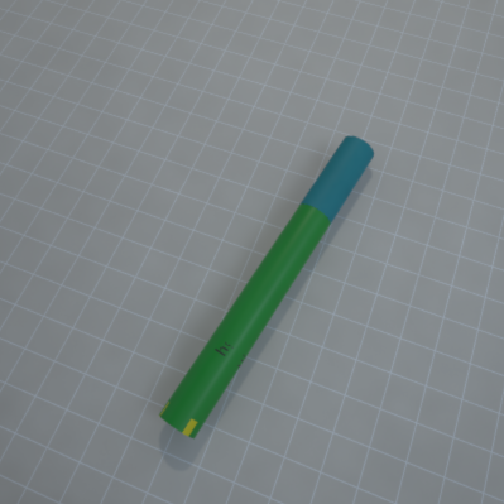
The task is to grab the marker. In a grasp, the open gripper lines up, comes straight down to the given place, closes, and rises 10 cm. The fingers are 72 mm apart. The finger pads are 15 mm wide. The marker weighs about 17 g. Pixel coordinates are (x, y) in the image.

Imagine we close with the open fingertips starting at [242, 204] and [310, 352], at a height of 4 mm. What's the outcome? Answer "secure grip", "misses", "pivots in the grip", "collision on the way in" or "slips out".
slips out
